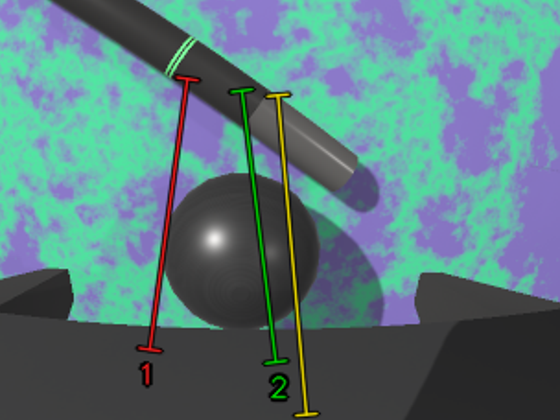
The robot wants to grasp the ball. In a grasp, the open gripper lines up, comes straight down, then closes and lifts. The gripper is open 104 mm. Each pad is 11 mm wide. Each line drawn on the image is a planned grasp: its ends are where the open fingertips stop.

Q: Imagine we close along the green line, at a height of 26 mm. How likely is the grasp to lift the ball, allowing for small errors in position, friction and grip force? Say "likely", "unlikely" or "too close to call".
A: likely
